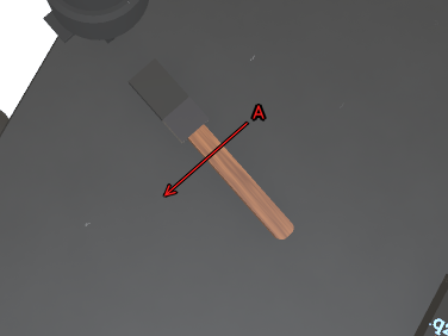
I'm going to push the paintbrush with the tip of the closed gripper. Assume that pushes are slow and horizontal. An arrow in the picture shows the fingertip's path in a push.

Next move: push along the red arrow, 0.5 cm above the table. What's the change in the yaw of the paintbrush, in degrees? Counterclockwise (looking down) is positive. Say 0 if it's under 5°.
-41
